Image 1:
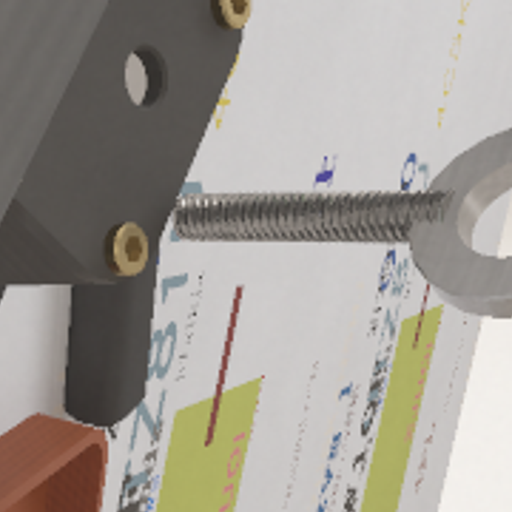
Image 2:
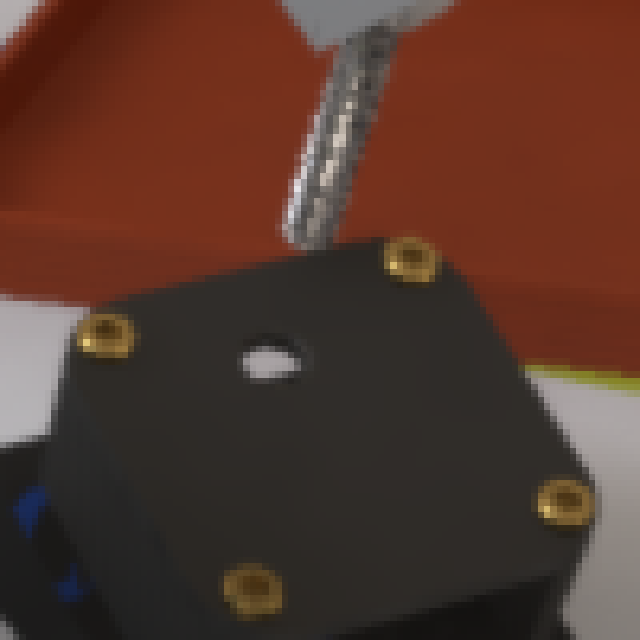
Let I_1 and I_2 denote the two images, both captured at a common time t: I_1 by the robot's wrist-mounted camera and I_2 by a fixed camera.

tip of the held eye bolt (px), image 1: (186, 217)
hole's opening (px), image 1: (147, 77)
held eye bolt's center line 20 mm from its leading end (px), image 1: (335, 216)
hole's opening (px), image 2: (275, 357)
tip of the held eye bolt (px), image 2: (308, 234)
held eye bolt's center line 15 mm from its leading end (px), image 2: (339, 134)
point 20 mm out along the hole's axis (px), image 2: (312, 230)
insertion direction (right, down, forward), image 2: [-0.17, 0.56, 0.81]
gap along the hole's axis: 1 mm
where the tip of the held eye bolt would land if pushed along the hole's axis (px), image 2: (306, 241)
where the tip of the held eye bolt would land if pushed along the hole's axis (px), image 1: (178, 217)
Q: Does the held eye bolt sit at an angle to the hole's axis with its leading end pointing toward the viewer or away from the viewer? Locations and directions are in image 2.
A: toward
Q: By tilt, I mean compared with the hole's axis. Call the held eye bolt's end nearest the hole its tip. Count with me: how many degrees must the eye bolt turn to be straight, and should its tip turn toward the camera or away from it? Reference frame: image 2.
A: 3 degrees, away from the camera.
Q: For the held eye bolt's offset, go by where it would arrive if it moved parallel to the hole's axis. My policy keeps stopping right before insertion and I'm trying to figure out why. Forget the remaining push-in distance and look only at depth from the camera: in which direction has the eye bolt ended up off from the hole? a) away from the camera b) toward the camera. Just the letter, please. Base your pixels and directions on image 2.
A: a
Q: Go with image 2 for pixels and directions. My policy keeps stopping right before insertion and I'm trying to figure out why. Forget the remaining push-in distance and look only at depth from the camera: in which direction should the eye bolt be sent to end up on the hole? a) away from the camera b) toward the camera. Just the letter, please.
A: b
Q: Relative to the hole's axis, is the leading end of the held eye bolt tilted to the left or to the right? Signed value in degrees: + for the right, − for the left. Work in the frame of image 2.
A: -1
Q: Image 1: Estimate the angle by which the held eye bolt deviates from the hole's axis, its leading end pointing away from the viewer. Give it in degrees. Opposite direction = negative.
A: +1
